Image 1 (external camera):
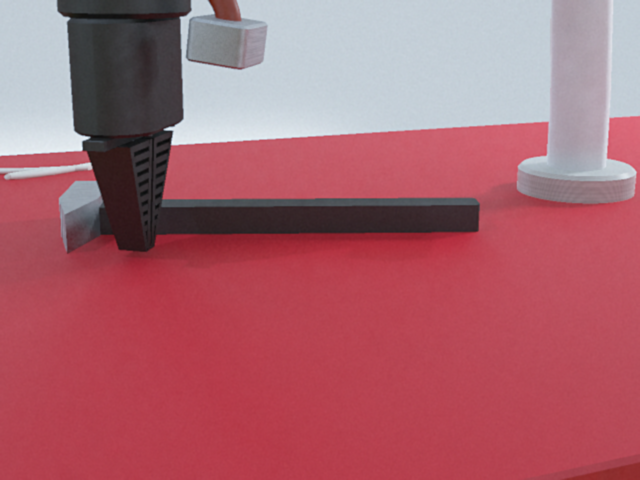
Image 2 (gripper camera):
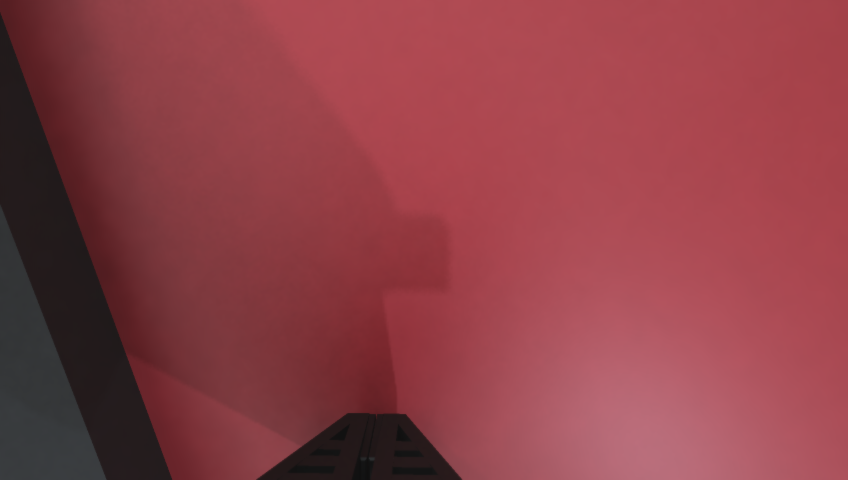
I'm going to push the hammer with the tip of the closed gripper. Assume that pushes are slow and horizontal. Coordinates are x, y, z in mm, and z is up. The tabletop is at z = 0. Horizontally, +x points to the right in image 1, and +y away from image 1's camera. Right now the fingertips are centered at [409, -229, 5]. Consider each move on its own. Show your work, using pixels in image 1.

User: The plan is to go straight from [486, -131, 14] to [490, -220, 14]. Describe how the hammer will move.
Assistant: Center of mass: [114, 212]
Path: [272, 196] to [272, 229]
Looking along the push, its line passes 105 mm left of the center of mass.
Pushing on the left turns it clockwise.
Answer: It slides, and turns clockwise by about 35° (seen from above).

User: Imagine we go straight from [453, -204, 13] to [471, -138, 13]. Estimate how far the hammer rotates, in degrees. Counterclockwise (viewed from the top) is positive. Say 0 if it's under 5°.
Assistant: Center of mass: [114, 212]
Path: [215, 224] to [250, 200]
Looking along the push, its line passes 77 mm right of the center of mass.
Pushing on the right turns it counterclockwise.
Answer: 27
